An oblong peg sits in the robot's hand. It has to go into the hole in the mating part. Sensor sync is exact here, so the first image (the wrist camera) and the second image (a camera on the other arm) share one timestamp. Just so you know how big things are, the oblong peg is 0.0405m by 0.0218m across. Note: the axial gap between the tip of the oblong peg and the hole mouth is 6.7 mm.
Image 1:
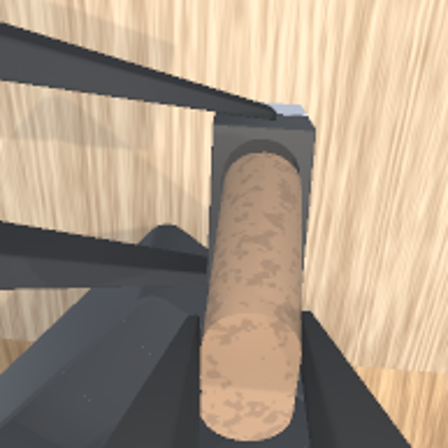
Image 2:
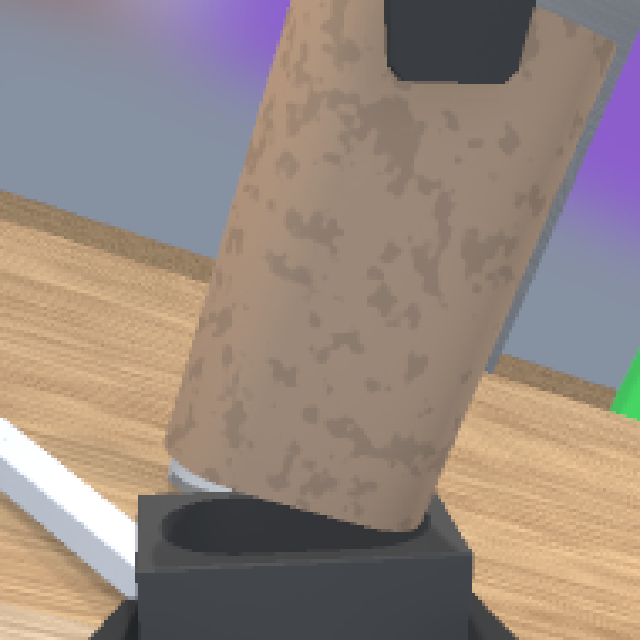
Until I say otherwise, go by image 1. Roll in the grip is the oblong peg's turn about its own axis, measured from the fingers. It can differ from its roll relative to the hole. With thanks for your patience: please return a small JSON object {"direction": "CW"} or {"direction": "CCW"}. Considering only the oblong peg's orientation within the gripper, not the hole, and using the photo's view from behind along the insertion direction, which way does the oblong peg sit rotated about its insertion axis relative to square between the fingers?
{"direction": "CW"}

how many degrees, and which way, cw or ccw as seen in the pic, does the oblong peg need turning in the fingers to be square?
5° ccw

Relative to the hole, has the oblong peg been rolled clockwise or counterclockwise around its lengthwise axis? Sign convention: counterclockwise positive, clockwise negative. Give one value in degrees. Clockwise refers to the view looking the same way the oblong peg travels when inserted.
0

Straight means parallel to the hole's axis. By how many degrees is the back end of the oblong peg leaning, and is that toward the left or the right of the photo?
4°, toward the left.

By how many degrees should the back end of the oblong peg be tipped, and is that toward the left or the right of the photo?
4°, toward the right.

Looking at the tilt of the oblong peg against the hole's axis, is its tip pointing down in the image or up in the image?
up
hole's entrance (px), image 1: x=259, y=210
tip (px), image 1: x=260, y=215
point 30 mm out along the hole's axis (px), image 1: x=262, y=238
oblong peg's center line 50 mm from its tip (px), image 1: x=252, y=329
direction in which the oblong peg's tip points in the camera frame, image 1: [0.04, -0.68, 0.74]
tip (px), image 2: x=295, y=479
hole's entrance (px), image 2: x=296, y=521
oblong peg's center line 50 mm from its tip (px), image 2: x=416, y=135
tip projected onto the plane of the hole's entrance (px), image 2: x=296, y=521
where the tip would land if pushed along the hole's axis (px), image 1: x=259, y=210
